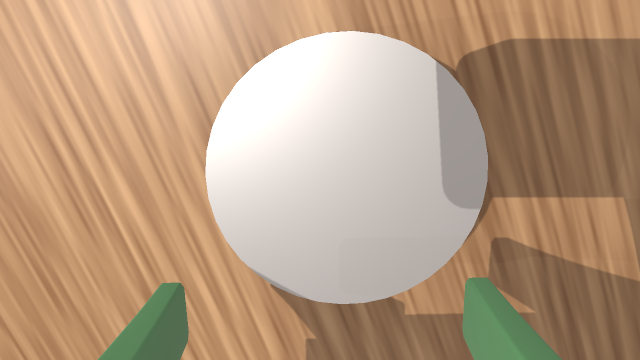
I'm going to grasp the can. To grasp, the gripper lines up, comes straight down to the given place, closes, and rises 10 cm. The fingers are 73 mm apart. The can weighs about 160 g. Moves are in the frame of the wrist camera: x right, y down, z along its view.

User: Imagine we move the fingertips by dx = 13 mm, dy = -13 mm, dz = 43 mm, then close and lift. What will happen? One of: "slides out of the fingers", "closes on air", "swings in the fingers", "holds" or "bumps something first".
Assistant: bumps something first

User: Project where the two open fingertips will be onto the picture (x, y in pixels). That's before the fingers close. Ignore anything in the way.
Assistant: [256, 241] and [466, 238]

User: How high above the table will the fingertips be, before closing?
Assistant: 18 mm
